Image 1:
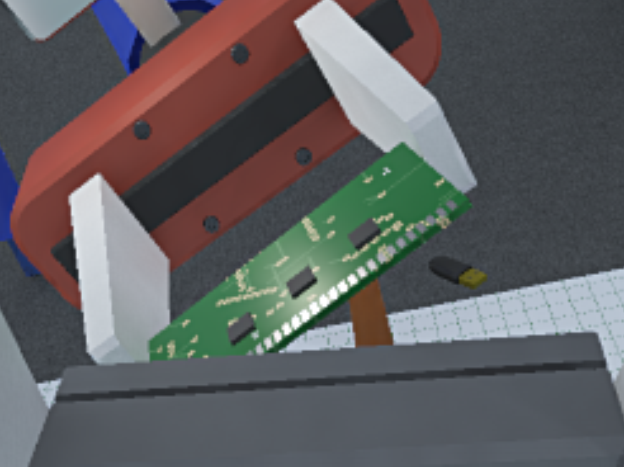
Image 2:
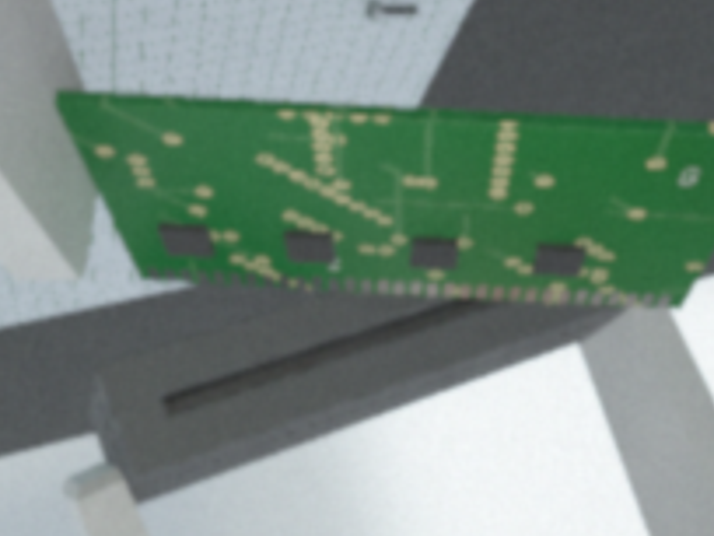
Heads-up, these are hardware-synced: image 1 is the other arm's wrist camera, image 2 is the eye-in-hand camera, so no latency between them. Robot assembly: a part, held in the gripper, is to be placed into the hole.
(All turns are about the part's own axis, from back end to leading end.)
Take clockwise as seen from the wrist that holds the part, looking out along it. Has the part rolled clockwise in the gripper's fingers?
yes

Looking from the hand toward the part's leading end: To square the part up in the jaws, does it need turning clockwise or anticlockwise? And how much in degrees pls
3° anticlockwise

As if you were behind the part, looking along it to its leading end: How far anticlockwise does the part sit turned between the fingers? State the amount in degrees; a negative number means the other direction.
-3

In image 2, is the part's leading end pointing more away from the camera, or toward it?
away

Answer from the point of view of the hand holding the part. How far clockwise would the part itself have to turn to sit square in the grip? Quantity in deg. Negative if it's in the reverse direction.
-3
